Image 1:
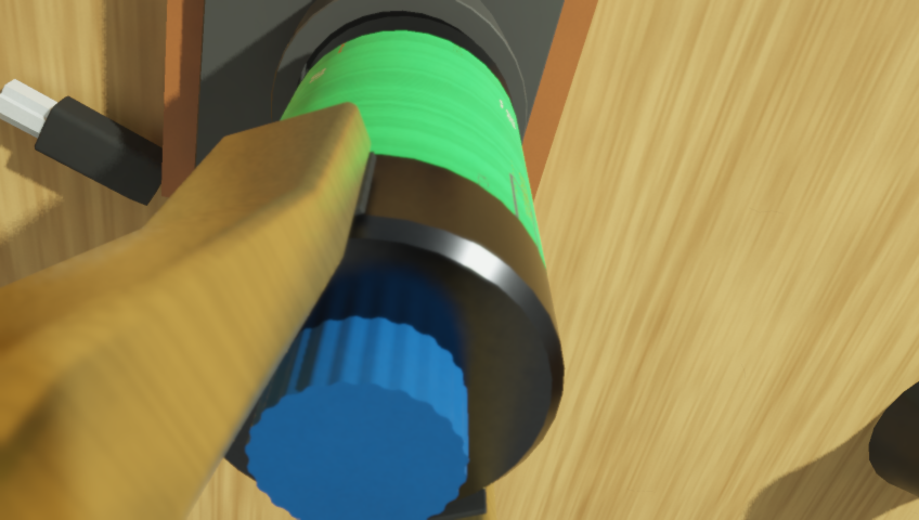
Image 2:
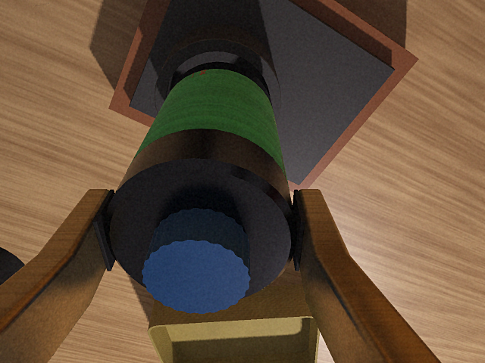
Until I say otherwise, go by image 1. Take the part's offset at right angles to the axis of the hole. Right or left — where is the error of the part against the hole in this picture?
Right

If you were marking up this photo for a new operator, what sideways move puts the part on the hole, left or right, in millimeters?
Left, 1.5 mm

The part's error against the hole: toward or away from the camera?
Toward

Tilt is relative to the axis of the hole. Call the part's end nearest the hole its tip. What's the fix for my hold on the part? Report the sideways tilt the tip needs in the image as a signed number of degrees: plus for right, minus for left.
-3°

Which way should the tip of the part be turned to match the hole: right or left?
Left

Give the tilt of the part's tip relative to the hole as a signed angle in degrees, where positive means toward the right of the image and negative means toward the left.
+3°

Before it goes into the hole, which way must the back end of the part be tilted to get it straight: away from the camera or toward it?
The back end must be tilted 2° toward the camera.

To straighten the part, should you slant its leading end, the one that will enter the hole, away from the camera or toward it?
away
